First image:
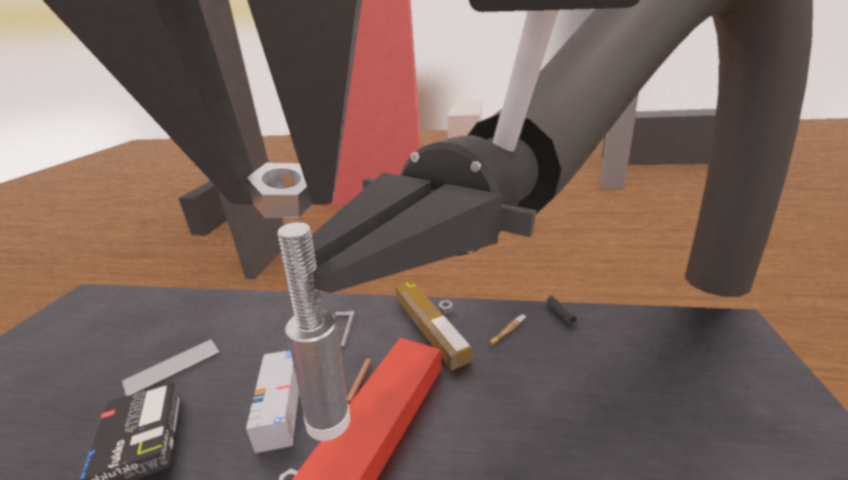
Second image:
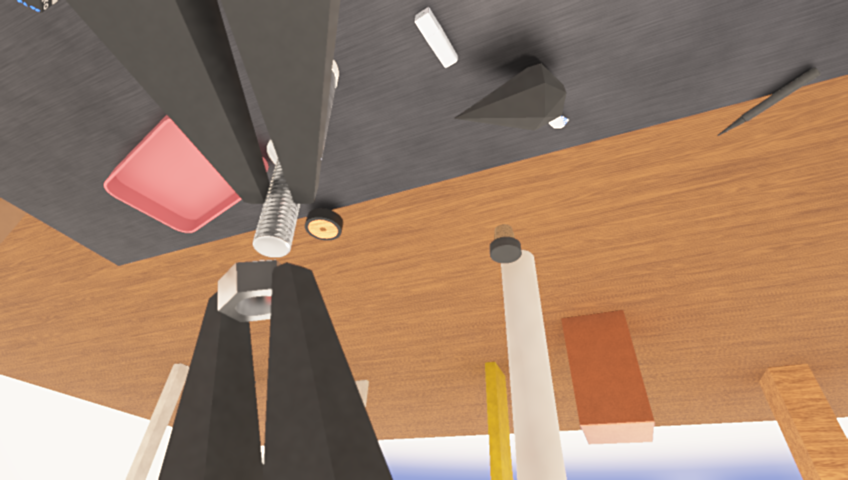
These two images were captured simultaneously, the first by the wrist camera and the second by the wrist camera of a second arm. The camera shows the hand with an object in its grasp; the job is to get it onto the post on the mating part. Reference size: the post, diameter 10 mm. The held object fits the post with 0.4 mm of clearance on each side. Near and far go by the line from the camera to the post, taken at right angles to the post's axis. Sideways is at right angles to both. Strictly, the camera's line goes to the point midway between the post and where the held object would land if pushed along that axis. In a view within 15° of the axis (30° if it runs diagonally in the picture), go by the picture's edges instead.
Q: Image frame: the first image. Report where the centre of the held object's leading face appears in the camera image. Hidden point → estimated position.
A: (283, 201)
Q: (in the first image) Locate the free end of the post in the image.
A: (294, 229)
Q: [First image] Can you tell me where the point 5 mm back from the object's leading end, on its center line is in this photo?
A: (282, 188)
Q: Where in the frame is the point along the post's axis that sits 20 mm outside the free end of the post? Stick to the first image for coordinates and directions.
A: (283, 167)
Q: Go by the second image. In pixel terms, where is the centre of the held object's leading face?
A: (257, 276)
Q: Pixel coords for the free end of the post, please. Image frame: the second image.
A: (271, 247)
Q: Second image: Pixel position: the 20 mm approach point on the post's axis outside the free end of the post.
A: (254, 313)
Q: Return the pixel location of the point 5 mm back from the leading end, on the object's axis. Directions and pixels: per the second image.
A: (258, 293)
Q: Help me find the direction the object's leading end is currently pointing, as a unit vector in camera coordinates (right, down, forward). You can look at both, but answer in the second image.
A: [-0.26, -0.81, 0.52]
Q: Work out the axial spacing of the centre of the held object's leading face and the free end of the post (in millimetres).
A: 9.1 mm
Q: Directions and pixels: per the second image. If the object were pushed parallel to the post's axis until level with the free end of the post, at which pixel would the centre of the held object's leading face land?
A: (264, 248)
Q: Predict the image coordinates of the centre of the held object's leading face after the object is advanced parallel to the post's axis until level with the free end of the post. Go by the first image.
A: (288, 228)
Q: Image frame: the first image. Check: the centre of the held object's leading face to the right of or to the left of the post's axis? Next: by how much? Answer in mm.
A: left, 1.6 mm
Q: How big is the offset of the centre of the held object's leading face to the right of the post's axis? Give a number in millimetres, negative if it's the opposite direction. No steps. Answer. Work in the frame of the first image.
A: -1.6
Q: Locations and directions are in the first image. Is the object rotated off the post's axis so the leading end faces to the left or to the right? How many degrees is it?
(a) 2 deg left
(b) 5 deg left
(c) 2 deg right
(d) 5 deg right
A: b
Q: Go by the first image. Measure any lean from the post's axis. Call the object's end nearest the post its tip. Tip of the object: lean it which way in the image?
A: Right
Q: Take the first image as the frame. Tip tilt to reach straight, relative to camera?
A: 14° toward the camera.
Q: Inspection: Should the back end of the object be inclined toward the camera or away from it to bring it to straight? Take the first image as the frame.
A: The back end should be inclined 14° away from the camera.
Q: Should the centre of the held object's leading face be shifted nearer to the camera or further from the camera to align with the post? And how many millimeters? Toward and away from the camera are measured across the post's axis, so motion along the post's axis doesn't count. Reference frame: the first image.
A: nearer, 1.2 mm
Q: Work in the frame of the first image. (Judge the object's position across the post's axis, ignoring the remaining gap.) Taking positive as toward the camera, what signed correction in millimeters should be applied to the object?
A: +1.2 mm
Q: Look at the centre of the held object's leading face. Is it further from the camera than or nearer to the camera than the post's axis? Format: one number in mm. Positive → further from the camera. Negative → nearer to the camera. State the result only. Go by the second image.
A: 1.2
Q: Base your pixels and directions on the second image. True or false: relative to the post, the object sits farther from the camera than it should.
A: True
